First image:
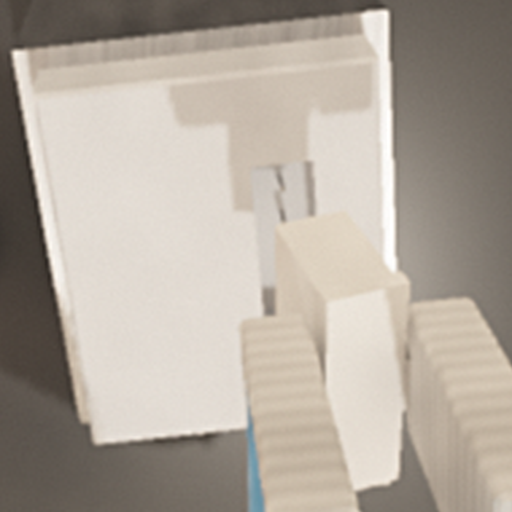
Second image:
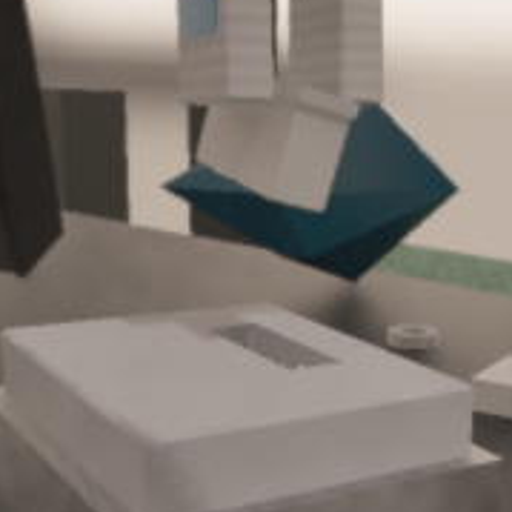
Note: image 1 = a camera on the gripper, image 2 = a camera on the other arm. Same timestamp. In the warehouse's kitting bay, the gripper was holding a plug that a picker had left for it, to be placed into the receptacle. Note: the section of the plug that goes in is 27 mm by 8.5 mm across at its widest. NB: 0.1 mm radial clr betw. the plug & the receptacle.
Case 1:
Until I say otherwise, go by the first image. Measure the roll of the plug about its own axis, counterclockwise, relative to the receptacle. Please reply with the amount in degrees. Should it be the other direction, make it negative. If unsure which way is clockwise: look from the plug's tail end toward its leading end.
-1.5
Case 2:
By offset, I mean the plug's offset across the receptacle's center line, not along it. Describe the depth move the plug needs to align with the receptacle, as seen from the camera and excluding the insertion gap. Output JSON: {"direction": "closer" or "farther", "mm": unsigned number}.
{"direction": "farther", "mm": 5.0}
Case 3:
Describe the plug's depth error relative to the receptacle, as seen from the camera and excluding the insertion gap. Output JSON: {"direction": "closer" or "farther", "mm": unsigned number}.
{"direction": "closer", "mm": 5.0}
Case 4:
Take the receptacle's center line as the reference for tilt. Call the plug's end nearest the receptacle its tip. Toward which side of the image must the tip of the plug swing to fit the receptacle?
Right
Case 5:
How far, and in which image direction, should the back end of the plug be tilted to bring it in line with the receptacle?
12.9° to the left
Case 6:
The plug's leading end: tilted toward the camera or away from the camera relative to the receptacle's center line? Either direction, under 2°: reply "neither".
toward
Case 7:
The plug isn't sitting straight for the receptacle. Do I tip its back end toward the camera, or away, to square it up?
Toward
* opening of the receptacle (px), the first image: (288, 250)
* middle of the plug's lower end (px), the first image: (309, 308)
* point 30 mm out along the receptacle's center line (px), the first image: (319, 378)
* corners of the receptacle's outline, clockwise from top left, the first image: (249, 167), (313, 160), (323, 327), (264, 333)
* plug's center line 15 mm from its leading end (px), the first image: (362, 392)
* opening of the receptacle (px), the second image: (271, 344)
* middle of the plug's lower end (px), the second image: (255, 185)
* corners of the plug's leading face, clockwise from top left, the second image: (194, 160), (243, 172), (322, 212), (269, 199)
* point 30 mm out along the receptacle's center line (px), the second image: (271, 139)
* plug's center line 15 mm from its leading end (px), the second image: (283, 84)
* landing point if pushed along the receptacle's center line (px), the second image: (255, 337)
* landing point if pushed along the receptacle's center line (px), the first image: (286, 218)
